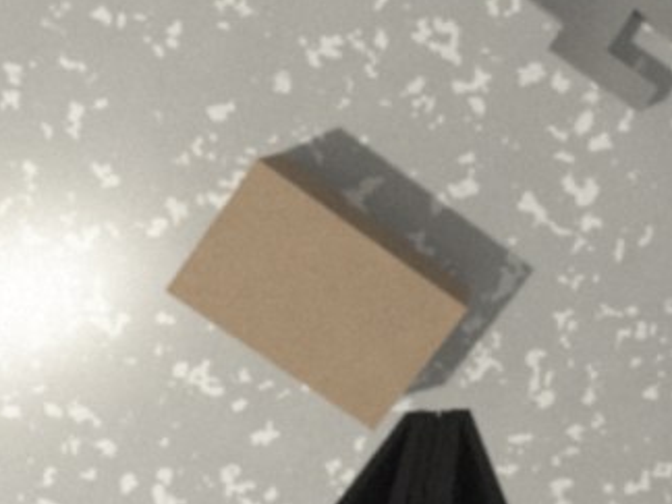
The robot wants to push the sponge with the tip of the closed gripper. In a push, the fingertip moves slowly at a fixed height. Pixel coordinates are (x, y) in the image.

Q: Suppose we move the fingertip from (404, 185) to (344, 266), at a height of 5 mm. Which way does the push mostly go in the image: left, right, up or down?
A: down

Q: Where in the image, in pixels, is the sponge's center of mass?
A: (326, 289)

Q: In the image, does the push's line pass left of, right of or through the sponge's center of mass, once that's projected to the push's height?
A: Through it

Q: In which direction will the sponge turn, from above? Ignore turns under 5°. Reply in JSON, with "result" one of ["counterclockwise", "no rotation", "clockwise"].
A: {"result": "no rotation"}
